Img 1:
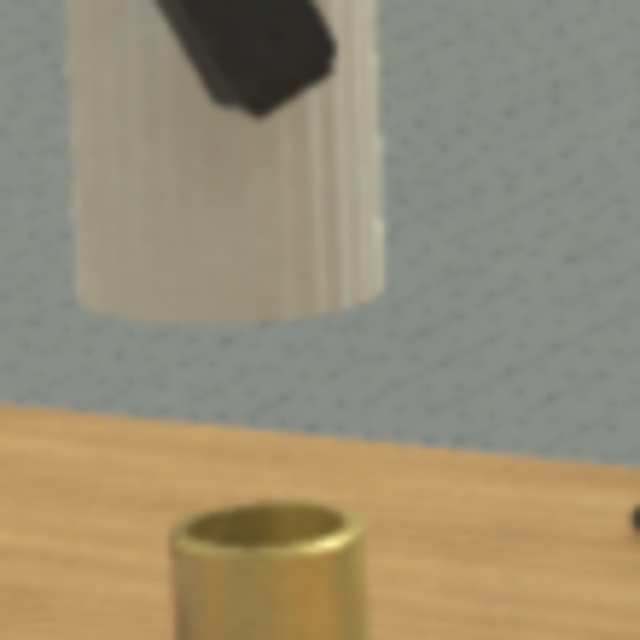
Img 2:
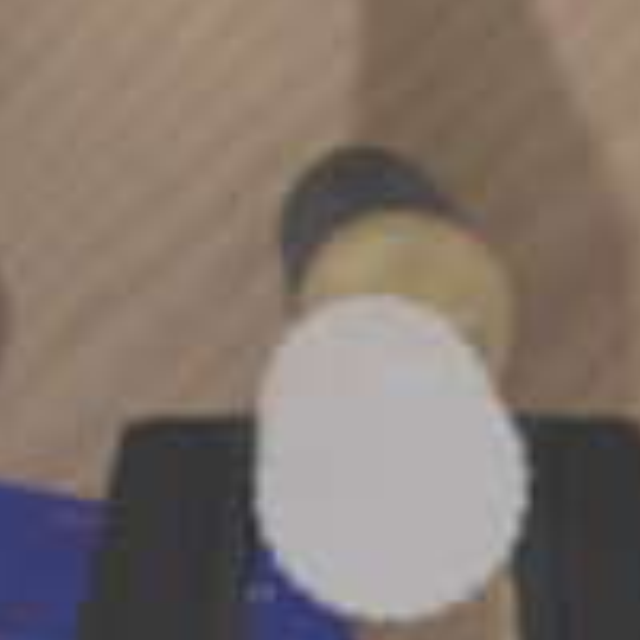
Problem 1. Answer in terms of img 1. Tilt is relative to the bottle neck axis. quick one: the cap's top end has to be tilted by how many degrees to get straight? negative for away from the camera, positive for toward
+2°
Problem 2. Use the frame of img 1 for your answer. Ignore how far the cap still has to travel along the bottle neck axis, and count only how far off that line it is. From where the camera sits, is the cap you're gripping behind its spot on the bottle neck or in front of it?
Behind
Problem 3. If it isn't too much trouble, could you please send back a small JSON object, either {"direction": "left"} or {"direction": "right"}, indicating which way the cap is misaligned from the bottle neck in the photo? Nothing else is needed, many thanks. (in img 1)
{"direction": "left"}
